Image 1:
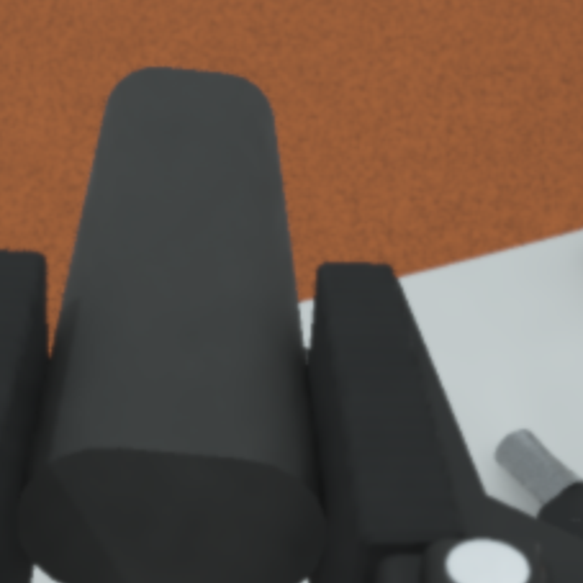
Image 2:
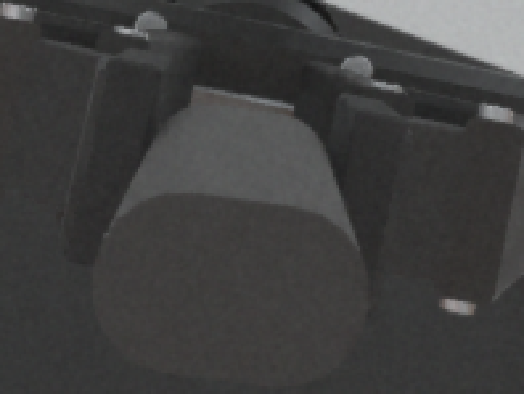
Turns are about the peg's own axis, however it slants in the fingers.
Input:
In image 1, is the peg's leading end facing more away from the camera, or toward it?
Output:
away
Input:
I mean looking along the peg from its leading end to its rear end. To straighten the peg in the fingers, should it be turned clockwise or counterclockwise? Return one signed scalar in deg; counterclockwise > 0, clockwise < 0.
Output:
-4
